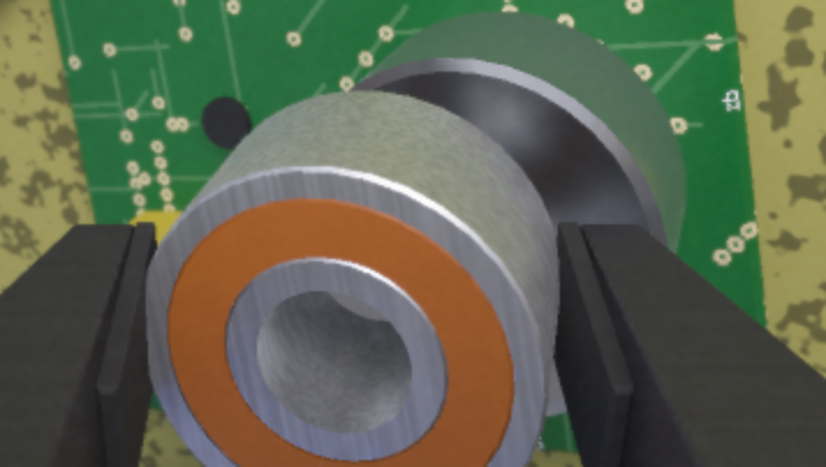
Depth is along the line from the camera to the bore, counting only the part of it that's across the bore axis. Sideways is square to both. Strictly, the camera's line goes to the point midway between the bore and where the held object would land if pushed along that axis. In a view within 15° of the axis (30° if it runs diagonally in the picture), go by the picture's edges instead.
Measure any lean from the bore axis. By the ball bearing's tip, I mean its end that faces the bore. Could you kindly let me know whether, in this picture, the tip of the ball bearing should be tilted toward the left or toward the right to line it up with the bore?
The tip should be tilted toward the right.
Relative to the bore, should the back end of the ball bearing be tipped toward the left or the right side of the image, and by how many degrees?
Toward the left side, 7 degrees
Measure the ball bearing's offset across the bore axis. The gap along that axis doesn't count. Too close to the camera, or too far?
Too far.
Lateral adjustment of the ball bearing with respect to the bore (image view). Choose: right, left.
Right
